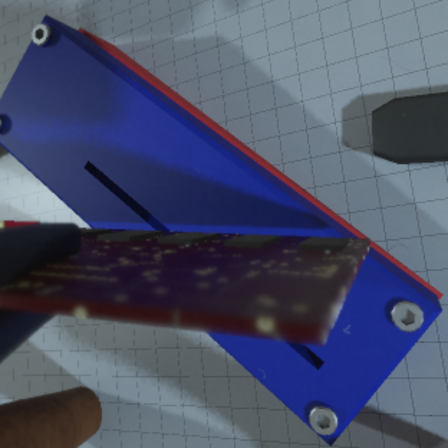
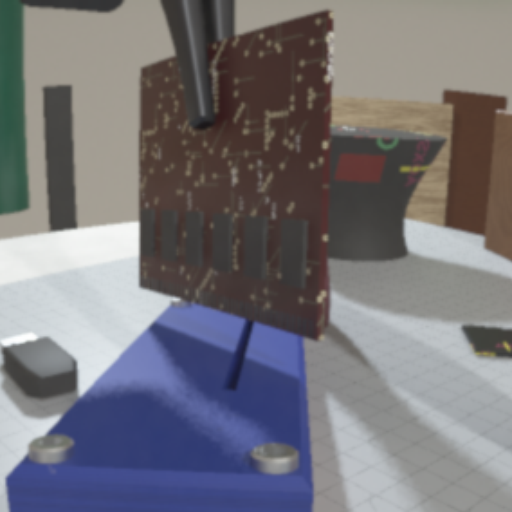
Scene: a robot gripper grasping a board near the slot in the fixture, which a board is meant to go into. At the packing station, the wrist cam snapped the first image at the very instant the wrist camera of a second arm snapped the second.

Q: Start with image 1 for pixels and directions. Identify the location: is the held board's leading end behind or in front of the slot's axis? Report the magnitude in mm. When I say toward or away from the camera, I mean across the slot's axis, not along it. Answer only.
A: 6 mm in front
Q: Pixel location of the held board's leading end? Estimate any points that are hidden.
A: [194, 235]
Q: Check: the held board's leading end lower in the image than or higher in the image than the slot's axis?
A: Higher
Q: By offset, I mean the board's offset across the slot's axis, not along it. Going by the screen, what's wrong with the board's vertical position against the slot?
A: It's high
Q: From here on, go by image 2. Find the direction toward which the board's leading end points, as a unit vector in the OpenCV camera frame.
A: [-0.02, 0.94, 0.33]
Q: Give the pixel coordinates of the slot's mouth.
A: [243, 341]
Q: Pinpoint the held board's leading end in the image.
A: [212, 308]
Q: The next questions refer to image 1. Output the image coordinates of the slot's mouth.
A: [192, 255]
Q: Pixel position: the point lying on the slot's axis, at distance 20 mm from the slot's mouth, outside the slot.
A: [152, 267]
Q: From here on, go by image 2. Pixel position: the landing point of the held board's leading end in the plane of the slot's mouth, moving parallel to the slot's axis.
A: [212, 340]
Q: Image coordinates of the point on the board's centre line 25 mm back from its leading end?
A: [213, 205]
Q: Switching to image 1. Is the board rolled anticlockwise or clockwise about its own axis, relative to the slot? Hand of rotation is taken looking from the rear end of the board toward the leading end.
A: Anticlockwise
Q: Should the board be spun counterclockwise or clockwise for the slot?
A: Clockwise
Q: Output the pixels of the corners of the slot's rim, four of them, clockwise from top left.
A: [90, 162], [321, 359], [315, 367], [86, 169]
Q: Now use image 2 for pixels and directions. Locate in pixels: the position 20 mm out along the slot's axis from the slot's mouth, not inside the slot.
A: [245, 260]
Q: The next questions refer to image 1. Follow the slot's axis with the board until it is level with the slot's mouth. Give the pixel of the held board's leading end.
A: [207, 232]
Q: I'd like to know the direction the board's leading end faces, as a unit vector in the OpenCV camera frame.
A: [0.31, 0.02, 0.95]
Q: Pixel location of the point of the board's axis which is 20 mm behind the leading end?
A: [150, 244]
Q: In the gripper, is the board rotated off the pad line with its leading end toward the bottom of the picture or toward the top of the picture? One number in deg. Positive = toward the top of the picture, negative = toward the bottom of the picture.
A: -1
